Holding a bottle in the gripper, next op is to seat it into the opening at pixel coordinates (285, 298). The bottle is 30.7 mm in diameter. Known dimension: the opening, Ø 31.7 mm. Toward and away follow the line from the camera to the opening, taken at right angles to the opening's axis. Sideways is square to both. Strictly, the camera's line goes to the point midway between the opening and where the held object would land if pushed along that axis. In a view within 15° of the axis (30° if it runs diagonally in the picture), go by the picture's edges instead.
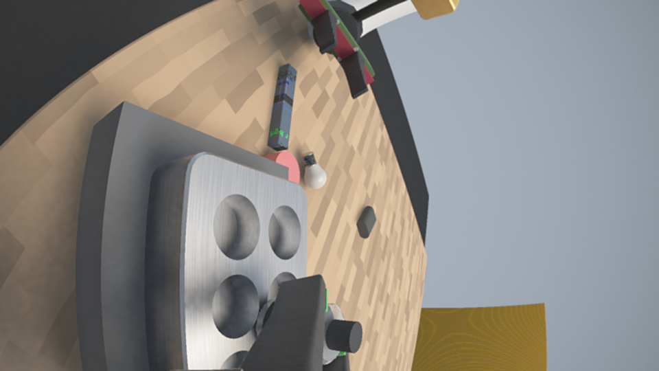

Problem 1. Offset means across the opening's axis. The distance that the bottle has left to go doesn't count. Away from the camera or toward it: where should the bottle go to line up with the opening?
Away from it
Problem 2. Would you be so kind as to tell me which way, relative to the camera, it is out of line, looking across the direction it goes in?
Toward the camera
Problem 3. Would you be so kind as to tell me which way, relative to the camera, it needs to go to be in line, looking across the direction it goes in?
Away from the camera
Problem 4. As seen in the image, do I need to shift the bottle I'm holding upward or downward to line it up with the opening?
upward
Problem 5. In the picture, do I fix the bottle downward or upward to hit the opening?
Fix it upward in the picture.
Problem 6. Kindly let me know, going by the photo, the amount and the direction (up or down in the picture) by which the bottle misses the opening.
Down, 15.5 mm
